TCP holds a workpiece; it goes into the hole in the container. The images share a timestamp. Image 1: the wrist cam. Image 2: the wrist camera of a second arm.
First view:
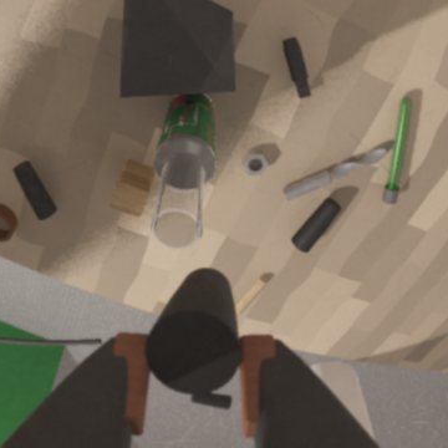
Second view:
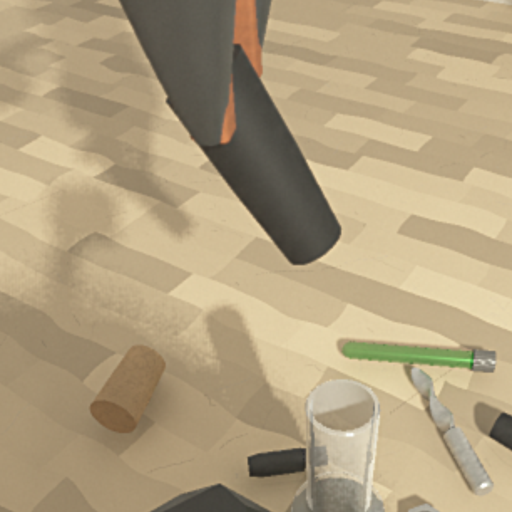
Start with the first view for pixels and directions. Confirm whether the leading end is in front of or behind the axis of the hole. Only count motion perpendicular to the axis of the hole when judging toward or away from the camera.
In front

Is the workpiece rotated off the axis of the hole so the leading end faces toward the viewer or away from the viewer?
Away

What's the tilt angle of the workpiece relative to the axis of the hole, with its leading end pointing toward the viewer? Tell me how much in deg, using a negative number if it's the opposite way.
-28.8

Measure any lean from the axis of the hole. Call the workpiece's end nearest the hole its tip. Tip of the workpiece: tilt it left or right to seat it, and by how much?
Left by 4.9°

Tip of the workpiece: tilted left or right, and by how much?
Right by 4.9°
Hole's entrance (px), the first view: [176, 230]
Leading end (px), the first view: [206, 291]
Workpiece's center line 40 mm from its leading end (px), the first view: [194, 346]
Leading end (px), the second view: [314, 243]
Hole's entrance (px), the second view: [342, 405]
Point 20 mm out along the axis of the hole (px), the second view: [345, 353]
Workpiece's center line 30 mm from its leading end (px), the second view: [243, 135]
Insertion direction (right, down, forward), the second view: [0.04, 0.66, 0.75]
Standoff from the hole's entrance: 43.1 mm
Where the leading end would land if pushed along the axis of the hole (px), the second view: [314, 370]
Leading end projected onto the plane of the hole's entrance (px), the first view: [207, 209]

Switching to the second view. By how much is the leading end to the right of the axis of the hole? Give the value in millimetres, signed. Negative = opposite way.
-7.9

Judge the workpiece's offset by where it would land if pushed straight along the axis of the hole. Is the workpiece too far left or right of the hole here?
left
